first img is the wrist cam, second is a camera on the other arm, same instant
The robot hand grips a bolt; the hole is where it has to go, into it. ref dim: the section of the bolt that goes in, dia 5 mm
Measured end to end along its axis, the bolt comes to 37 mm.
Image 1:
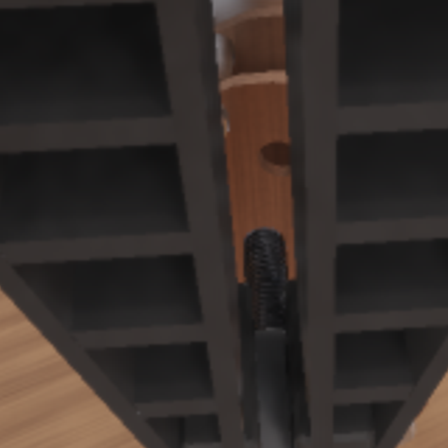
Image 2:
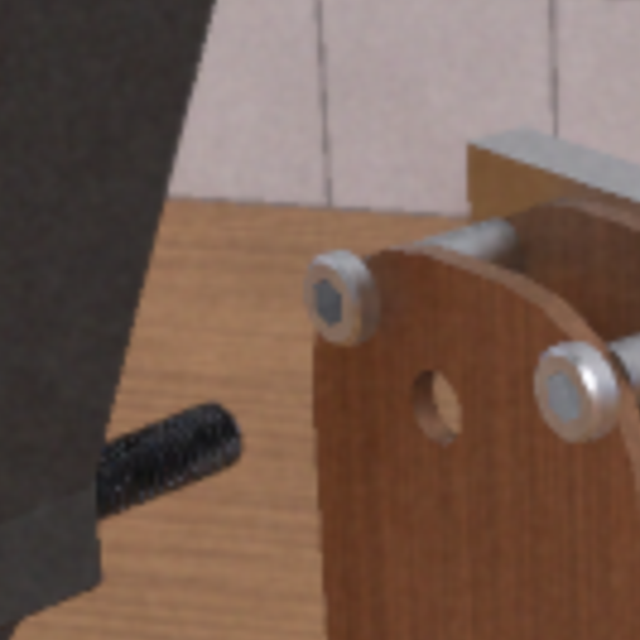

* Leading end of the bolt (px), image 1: [264, 242]
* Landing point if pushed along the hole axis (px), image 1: [279, 138]
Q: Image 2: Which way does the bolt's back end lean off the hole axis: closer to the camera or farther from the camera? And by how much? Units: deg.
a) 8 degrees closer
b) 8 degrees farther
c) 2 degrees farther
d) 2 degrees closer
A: a
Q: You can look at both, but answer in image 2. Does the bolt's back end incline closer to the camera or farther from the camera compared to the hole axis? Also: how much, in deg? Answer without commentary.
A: 8 degrees closer
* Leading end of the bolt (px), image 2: [219, 434]
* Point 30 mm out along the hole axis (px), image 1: [253, 331]
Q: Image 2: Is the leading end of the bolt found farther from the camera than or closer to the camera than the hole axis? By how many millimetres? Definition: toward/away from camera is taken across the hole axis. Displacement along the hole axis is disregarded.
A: 2 mm closer
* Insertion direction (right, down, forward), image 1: [0.06, -0.77, 0.64]
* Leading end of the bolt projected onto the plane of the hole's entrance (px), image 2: [435, 365]
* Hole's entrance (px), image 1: [279, 159]
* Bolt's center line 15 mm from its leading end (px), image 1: [270, 338]
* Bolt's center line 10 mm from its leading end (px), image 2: [113, 477]
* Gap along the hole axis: 19 mm
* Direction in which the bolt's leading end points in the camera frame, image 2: [0.60, -0.32, 0.73]
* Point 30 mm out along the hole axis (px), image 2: [90, 520]
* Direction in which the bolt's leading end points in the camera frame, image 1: [-0.09, -0.76, 0.64]
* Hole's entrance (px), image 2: [435, 407]
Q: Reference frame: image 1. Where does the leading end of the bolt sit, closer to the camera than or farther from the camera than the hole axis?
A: Closer
